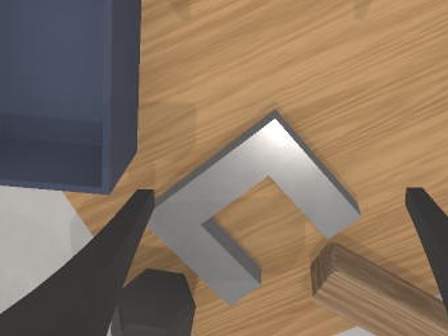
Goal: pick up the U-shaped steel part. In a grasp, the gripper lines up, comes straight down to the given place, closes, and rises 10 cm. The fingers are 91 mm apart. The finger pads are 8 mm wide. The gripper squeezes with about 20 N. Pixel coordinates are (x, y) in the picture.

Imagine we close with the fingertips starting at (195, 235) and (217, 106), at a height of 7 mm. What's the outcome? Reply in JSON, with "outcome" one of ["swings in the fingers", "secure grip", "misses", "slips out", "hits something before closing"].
{"outcome": "hits something before closing"}
